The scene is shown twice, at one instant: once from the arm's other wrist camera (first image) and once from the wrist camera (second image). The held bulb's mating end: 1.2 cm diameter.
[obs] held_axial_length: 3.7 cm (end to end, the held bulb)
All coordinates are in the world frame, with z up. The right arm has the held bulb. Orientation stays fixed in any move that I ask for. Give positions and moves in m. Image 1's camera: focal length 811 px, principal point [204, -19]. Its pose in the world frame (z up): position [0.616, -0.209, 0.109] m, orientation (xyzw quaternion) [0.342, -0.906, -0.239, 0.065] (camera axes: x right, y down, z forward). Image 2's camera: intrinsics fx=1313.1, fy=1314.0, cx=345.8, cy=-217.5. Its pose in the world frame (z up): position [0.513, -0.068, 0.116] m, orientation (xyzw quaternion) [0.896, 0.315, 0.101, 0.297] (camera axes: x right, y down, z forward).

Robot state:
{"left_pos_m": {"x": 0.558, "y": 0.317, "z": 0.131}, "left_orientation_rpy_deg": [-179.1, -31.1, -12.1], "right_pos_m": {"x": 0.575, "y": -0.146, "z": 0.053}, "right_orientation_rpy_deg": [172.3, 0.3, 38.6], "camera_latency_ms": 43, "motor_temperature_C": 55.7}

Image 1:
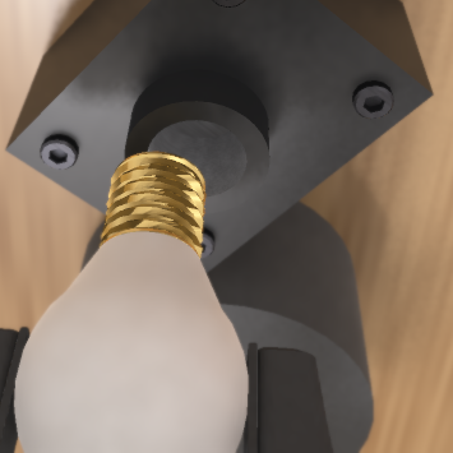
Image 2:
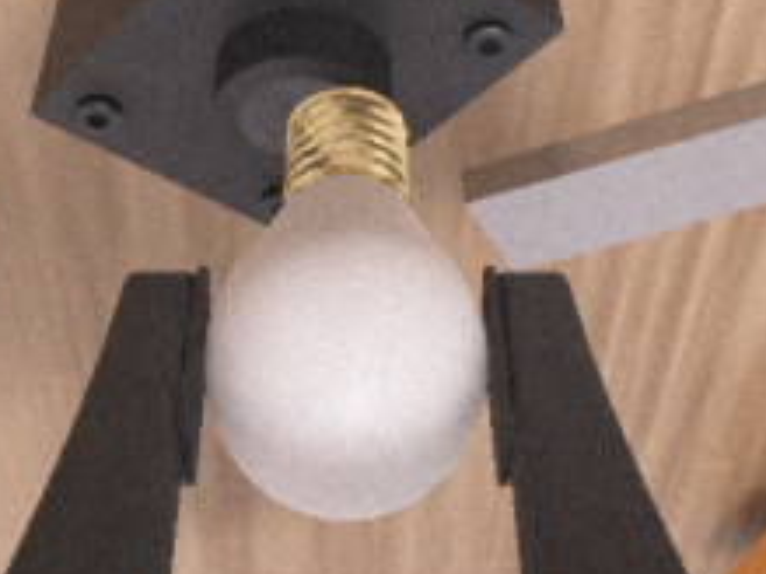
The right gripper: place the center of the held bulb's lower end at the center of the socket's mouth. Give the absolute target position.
{"x": 0.573, "y": -0.150, "z": 0.051}

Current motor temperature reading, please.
55.7 C
